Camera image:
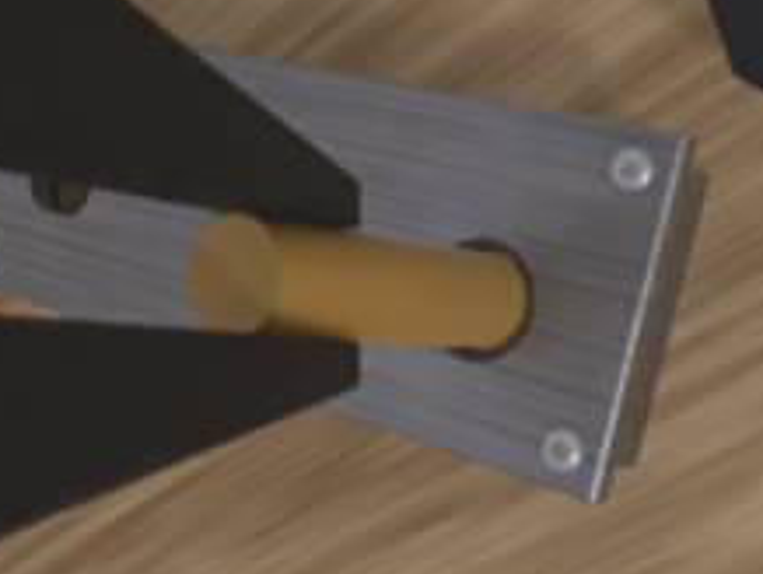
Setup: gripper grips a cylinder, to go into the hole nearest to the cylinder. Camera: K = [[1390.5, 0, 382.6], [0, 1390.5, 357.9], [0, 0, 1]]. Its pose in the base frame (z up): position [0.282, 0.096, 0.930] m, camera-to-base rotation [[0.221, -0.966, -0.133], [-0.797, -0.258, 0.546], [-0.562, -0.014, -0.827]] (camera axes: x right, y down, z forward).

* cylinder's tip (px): (482, 300)
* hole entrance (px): (478, 300)
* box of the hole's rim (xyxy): [432, 246, 525, 353]
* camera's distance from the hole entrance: 18.6 cm
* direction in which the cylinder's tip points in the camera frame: [0.56, 0.01, 0.83]
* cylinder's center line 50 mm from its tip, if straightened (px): (238, 276)
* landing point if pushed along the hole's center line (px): (483, 300)

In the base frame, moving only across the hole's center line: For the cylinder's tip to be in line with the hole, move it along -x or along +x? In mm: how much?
-x, 0.2 mm

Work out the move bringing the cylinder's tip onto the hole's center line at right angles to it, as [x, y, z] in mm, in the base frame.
[-0.2, 0.7, 0.0]

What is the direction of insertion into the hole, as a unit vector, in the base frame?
[0.00, 0.00, -1.00]
